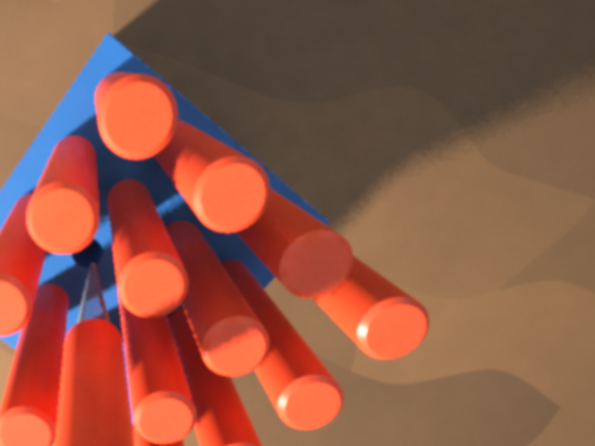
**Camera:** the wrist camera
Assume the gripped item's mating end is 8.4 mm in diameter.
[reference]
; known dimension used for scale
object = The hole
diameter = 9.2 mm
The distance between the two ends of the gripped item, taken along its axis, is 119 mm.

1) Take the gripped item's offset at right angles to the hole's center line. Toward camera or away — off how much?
2.5 mm away from the camera.
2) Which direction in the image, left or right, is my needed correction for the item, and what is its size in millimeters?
Left, 1.6 mm
